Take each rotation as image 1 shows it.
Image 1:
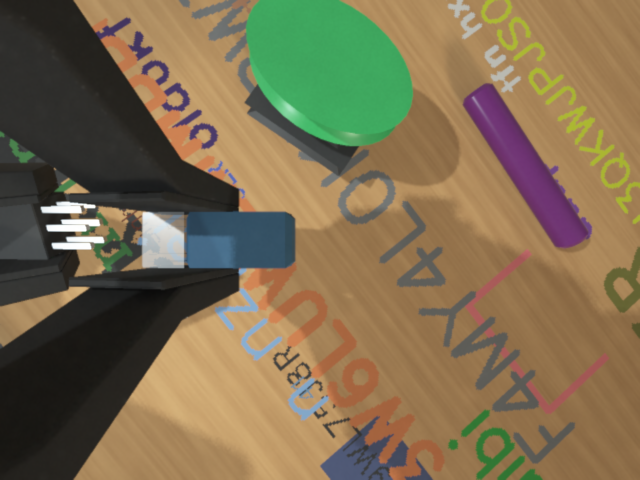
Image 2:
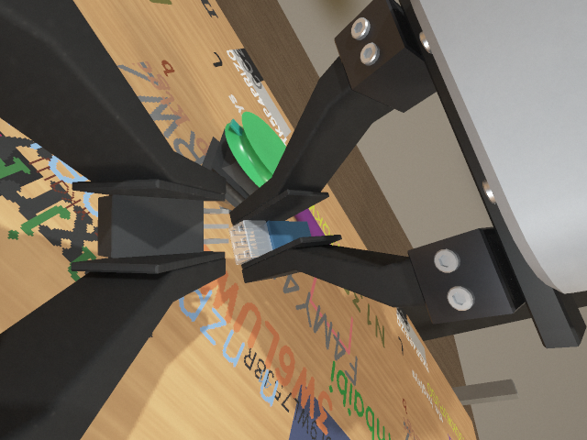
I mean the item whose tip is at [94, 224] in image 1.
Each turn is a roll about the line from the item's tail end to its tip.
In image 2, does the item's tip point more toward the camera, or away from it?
Away
